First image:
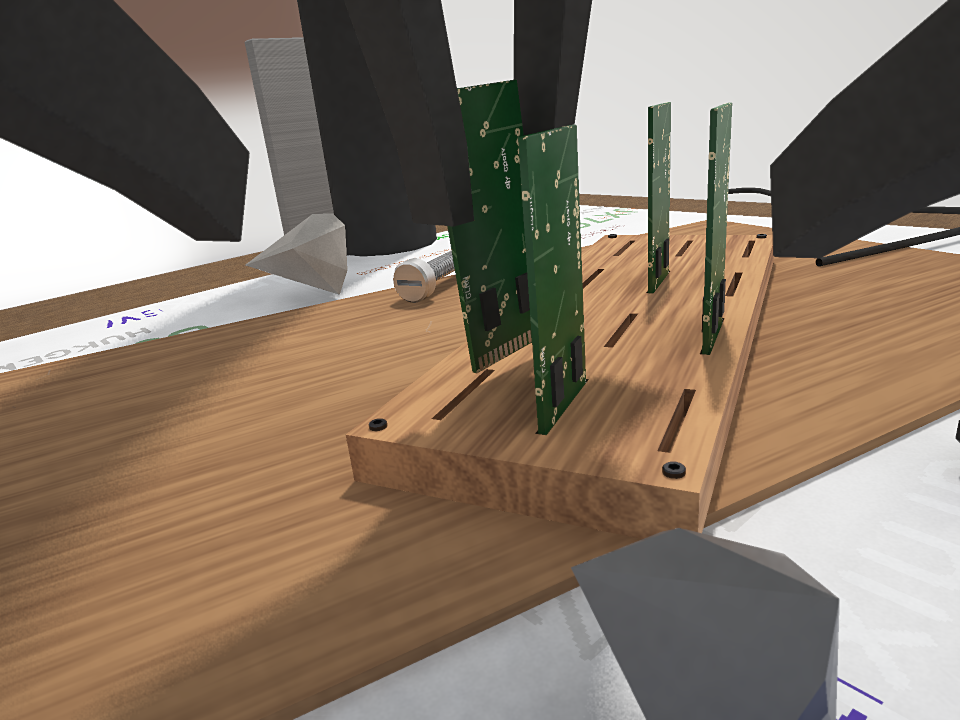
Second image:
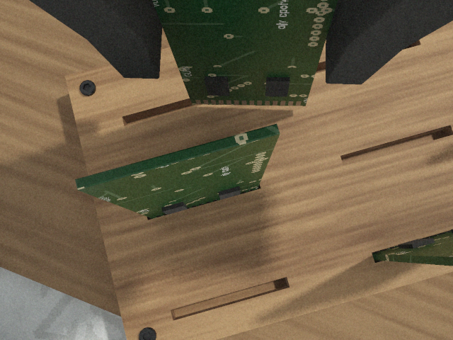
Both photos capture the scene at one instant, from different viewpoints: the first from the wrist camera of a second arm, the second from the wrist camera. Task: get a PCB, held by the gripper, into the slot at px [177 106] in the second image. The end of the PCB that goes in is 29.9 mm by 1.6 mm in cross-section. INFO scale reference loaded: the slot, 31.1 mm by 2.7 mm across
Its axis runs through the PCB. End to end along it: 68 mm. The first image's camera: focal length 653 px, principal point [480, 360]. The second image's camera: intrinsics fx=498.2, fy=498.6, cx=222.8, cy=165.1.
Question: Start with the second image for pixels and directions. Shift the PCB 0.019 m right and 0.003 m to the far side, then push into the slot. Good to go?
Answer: No. That move goes the wrong way. Swing the PCB's back end 2 deg right and 3 deg to the near side, pivoting on its tip. Twist it 18 deg counterclockwise, as seen from its back end. Shift the PCB 0.019 m left and 0.003 m to the far side. Then guide it straight in.
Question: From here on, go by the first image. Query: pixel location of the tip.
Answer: [512, 352]
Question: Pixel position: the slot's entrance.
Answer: [465, 392]
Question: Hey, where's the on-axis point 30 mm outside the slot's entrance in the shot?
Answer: [452, 279]
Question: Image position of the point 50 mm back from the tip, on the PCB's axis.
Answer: [484, 164]
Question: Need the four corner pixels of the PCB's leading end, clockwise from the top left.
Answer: [472, 372], [543, 333], [548, 333], [476, 374]
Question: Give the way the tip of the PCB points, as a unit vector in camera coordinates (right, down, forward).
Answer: [0.15, 0.92, 0.37]
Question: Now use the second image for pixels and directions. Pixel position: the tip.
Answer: [248, 102]
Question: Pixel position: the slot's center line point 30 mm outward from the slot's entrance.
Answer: [162, 66]
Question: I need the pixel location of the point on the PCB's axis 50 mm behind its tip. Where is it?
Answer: [244, 4]
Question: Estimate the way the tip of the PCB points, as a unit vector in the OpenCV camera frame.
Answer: [0.06, 0.20, 0.98]
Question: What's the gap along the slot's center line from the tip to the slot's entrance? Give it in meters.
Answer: 0.004 m
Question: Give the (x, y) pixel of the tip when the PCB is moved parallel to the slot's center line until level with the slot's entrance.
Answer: [247, 107]
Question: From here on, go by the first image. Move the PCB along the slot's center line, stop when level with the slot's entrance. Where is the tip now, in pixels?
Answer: [513, 367]
